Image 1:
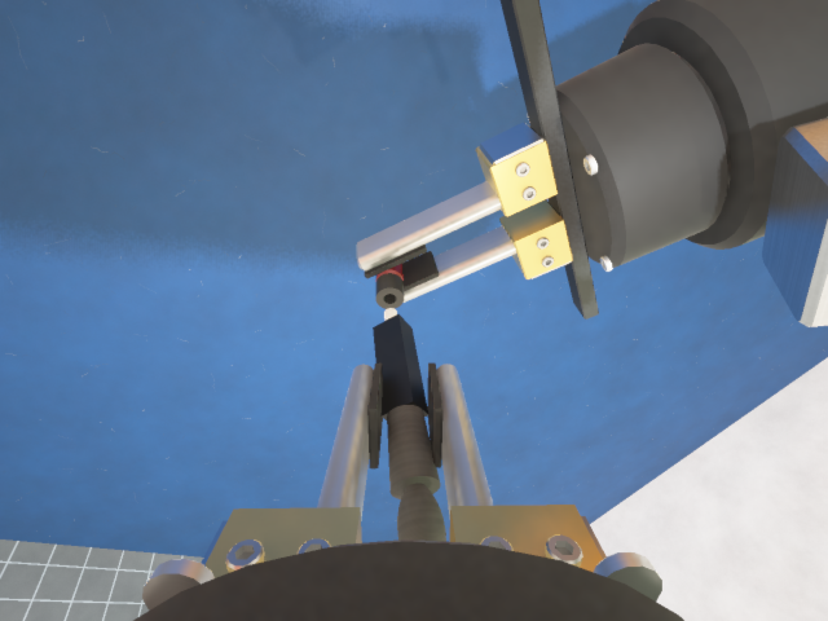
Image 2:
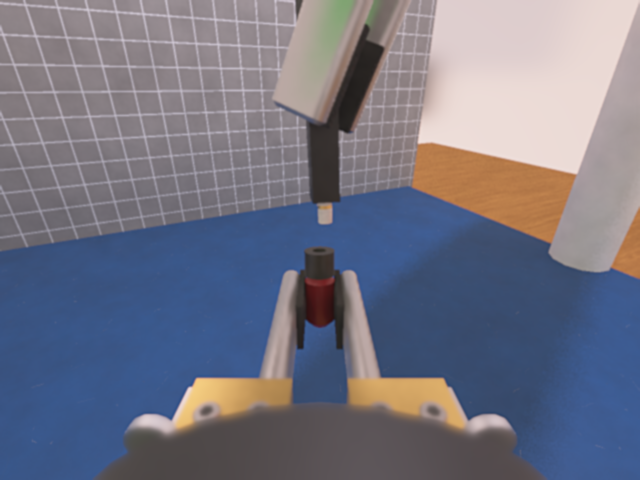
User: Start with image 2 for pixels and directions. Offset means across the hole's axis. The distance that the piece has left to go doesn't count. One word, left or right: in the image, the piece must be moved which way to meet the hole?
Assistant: left
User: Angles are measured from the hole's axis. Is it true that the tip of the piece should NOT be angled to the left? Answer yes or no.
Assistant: no
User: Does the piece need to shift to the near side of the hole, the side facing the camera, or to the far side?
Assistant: far
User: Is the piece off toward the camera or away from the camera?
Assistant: toward the camera
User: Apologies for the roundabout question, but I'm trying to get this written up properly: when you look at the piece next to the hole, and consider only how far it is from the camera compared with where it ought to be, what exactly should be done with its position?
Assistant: Move it farther from the camera
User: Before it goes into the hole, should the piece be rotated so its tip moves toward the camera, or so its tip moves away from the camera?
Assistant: It should be rotated so its tip moves toward the camera.
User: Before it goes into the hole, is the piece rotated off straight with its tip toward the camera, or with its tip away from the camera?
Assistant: It's rotated with its tip away from the camera.
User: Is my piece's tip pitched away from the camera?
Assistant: Yes.
